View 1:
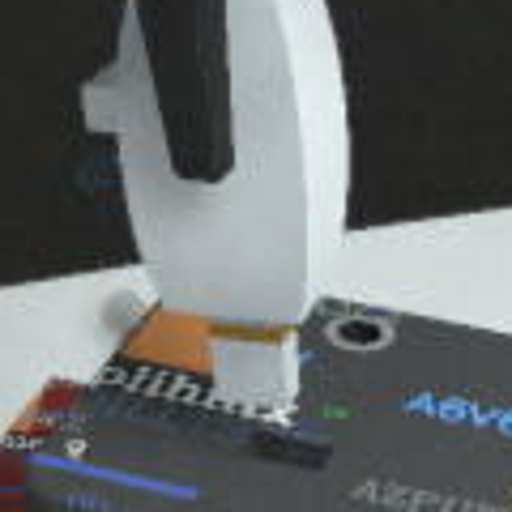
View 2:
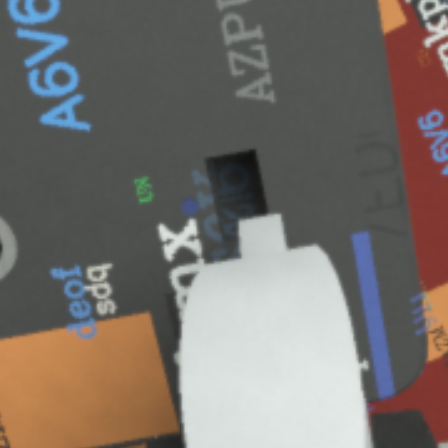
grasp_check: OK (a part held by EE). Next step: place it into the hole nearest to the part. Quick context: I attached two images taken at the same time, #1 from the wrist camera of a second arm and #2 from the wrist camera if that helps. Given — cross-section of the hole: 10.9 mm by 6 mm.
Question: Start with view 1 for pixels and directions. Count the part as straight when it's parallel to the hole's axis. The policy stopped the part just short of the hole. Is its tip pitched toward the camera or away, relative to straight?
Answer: Its tip is pitched toward the camera.

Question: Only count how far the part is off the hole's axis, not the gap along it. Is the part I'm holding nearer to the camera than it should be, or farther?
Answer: It's nearer than it should be.

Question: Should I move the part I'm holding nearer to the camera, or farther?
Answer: I should move it farther.

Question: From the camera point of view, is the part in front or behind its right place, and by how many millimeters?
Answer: In front, 1.0 mm

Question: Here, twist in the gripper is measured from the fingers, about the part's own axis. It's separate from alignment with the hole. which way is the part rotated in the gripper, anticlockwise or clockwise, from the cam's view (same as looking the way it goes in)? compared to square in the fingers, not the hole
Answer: anticlockwise

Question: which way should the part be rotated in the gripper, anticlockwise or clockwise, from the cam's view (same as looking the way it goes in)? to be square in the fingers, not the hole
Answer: clockwise

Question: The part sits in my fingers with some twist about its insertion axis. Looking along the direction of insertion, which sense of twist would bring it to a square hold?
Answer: Clockwise

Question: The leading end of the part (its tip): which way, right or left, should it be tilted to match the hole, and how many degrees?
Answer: Left, 6°

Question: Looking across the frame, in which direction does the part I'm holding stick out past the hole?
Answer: To the left.

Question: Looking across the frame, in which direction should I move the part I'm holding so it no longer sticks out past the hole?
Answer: To the right.

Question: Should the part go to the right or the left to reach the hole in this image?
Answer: The right
